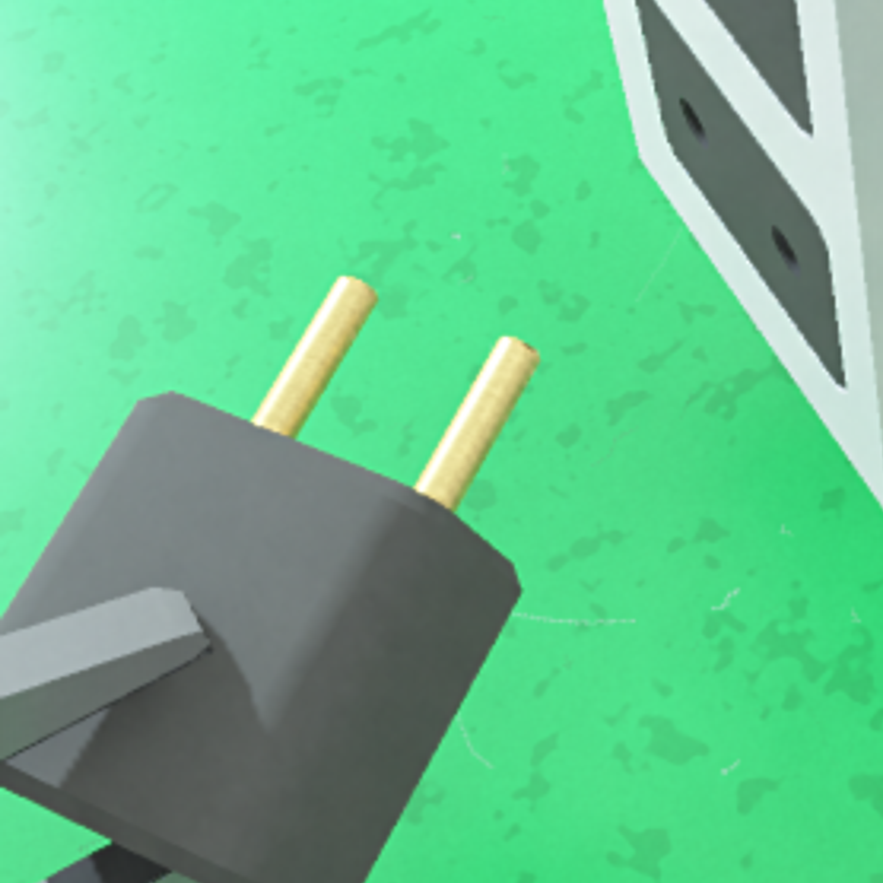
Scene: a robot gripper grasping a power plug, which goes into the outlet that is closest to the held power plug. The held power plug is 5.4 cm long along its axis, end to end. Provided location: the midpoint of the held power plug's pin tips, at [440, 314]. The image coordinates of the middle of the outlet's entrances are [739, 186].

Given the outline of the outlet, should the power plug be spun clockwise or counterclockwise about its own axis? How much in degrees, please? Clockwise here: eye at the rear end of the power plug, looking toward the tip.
4° clockwise

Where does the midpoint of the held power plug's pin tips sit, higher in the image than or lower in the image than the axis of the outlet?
Higher

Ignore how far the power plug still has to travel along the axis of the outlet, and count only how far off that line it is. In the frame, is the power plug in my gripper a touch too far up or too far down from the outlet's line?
up

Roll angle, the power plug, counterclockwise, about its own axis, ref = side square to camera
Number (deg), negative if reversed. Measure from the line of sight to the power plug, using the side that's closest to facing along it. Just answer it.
33

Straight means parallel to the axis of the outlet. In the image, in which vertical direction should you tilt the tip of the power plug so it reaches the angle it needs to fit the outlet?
Down

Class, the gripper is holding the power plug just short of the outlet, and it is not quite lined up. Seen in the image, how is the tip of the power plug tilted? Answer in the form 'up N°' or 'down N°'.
up 33°

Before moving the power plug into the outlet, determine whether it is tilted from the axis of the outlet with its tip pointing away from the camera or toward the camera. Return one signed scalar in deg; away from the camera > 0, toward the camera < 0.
9

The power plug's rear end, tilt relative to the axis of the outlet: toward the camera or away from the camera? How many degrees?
9° toward

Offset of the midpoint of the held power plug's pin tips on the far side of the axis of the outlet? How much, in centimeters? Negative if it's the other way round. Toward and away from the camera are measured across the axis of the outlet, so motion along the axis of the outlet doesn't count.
-0.28

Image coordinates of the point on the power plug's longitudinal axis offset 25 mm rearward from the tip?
[304, 547]

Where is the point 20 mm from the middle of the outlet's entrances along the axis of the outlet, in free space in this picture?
[561, 276]

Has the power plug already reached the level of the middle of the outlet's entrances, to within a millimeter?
No

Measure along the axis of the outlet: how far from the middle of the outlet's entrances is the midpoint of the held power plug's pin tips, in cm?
3.21 cm

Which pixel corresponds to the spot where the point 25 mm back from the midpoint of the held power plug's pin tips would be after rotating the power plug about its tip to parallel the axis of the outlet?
[191, 440]

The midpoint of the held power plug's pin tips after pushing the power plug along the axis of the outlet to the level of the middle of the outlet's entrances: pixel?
[735, 166]

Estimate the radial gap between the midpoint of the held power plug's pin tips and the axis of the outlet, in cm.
0.34
